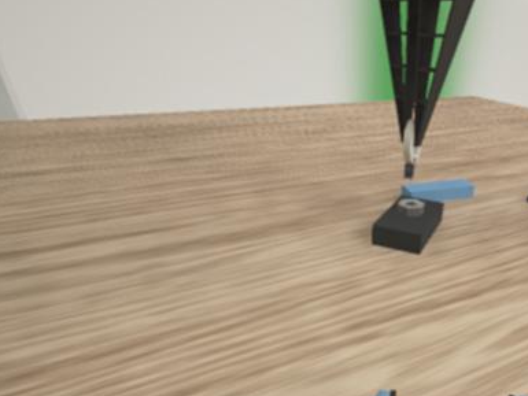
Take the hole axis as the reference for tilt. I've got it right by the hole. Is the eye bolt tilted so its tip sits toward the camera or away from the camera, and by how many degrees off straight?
Tip toward the camera, 21°

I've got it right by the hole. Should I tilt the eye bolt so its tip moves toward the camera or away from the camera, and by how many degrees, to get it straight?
Tip away from the camera, 21°

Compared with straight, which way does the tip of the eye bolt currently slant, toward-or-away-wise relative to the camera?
Toward the camera

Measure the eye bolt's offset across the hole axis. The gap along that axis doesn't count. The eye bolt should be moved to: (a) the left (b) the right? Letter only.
b

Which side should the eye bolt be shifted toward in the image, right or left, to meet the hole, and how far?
Right, 3.7 mm
